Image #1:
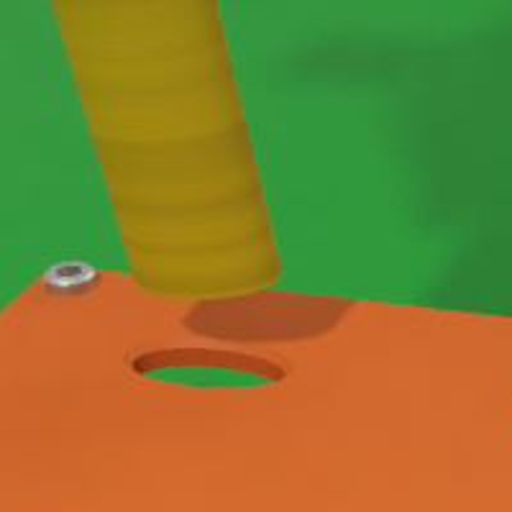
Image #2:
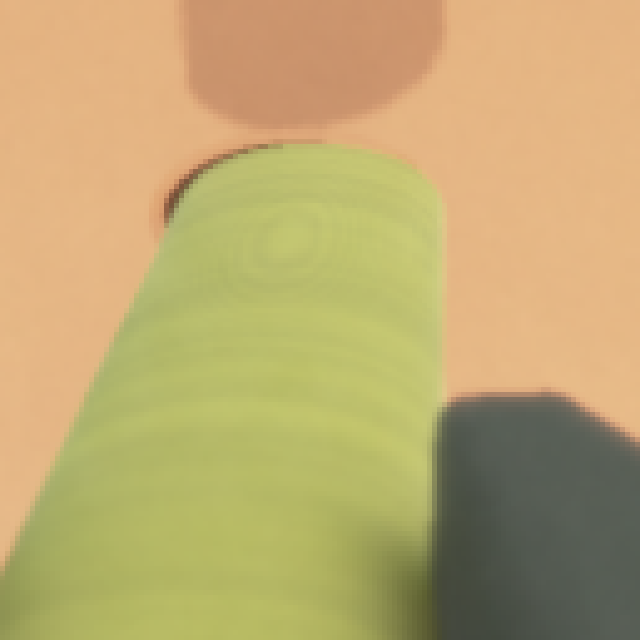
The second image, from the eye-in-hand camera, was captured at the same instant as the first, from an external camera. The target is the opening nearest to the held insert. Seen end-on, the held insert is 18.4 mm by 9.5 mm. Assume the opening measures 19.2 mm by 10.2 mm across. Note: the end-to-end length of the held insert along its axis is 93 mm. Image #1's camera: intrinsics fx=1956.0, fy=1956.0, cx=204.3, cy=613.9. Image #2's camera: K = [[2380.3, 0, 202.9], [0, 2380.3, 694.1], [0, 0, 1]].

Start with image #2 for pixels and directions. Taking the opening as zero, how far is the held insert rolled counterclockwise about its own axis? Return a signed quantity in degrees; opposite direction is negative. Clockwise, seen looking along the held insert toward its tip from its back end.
0

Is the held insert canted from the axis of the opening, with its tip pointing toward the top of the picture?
yes

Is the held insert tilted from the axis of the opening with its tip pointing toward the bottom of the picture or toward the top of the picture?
up

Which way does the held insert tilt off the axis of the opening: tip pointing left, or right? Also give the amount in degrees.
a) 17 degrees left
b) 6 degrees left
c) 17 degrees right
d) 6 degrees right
d

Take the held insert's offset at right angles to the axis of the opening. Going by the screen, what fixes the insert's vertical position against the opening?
Bring it lower
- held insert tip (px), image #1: [208, 276]
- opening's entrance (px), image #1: [207, 362]
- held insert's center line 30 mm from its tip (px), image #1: [141, 32]
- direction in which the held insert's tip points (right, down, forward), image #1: [0.23, 0.75, 0.62]
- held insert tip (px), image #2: [309, 212]
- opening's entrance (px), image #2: [292, 212]
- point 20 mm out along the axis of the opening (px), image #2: [307, 231]
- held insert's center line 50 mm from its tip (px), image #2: [258, 423]
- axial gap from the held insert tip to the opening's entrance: 10.7 mm
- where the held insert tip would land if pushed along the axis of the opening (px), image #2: [301, 203]
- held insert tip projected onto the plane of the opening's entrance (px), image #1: [214, 360]

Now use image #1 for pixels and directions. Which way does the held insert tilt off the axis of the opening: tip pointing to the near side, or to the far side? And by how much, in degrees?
far side, 5 degrees

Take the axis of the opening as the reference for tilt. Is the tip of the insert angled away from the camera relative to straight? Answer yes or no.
yes
